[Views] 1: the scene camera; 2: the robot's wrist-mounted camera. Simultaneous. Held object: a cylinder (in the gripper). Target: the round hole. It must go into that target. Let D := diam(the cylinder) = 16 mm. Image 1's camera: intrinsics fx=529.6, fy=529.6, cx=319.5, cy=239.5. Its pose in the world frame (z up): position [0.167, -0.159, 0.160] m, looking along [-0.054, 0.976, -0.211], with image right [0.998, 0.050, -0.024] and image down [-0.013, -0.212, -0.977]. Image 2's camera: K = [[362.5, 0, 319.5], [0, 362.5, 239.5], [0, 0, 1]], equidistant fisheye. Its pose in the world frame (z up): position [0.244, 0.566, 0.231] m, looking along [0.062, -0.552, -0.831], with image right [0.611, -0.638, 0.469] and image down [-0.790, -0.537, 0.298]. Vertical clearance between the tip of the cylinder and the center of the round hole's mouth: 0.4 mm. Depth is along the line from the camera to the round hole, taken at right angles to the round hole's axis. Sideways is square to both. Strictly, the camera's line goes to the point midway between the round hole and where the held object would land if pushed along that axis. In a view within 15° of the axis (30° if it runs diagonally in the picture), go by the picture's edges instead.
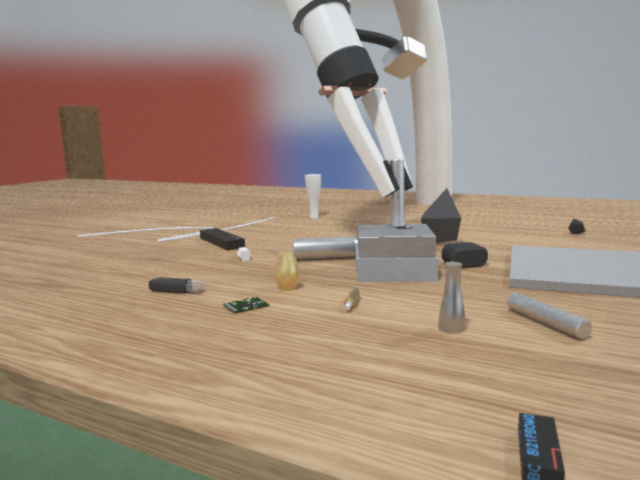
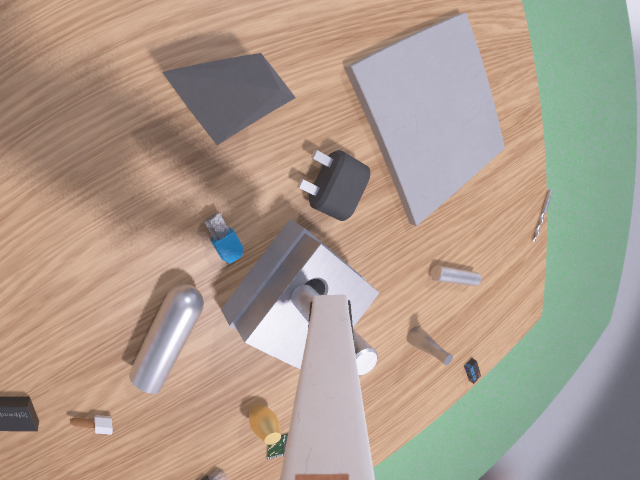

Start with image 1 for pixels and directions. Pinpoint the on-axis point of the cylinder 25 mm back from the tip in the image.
[397, 204]

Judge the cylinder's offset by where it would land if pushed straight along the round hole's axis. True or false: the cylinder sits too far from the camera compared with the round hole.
True

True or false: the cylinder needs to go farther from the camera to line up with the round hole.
False

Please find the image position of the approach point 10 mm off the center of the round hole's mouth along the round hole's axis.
[404, 218]

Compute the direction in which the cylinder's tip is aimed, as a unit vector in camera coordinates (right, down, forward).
[0.06, 0.98, 0.19]

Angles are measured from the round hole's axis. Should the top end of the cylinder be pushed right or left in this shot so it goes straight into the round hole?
Right.

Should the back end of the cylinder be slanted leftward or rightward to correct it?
It should be slanted rightward.

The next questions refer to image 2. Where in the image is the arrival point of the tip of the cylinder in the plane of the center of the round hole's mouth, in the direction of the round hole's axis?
[301, 295]

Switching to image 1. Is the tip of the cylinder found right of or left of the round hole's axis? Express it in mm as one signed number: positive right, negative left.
-6.7

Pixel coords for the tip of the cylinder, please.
[398, 226]

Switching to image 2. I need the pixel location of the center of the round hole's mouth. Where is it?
[314, 292]

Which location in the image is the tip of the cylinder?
[302, 295]

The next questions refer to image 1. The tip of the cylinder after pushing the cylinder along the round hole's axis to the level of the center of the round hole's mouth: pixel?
[398, 226]

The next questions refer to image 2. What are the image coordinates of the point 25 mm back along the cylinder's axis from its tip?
[319, 314]

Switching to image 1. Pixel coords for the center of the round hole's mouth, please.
[404, 227]

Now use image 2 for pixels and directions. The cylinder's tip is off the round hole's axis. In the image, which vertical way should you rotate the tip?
Down

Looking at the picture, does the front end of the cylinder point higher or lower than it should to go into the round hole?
higher
